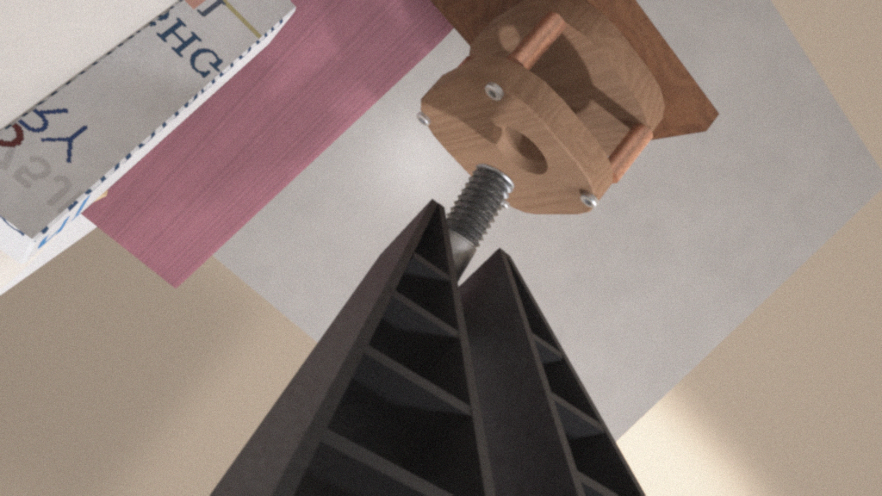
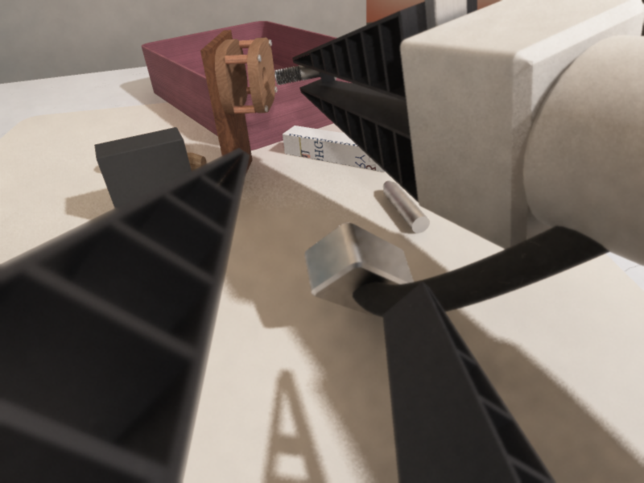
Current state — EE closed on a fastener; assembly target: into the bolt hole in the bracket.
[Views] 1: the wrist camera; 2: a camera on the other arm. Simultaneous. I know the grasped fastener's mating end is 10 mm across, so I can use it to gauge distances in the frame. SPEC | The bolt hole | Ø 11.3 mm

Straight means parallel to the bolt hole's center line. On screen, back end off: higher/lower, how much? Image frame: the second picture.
Higher, 8.6°
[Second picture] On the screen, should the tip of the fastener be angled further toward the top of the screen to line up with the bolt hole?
Yes
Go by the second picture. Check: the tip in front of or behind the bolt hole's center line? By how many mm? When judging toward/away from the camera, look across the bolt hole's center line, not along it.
behind, 2 mm
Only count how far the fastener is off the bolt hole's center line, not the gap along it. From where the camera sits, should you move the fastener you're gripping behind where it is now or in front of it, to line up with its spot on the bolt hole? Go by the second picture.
In front
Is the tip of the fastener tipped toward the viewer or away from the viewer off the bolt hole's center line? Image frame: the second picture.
away
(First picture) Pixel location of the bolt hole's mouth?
(519, 150)
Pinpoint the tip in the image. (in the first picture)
(496, 175)
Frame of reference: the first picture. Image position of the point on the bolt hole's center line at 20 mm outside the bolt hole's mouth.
(463, 216)
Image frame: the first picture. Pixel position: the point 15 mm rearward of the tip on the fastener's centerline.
(462, 231)
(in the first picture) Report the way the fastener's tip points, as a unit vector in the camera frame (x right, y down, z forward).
[0.51, -0.84, 0.18]
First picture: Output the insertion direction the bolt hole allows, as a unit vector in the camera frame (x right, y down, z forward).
[0.62, -0.75, 0.23]
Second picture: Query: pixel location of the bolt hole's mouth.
(265, 79)
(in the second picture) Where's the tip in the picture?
(276, 77)
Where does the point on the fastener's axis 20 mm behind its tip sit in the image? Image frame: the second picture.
(306, 71)
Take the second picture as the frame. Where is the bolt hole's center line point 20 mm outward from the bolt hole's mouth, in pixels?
(295, 78)
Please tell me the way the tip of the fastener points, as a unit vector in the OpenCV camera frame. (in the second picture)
[-0.97, 0.13, 0.19]
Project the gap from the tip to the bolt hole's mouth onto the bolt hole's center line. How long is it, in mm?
7 mm
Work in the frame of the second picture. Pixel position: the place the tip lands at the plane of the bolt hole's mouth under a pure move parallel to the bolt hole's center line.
(265, 78)
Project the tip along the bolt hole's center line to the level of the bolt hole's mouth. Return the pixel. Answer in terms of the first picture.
(516, 151)
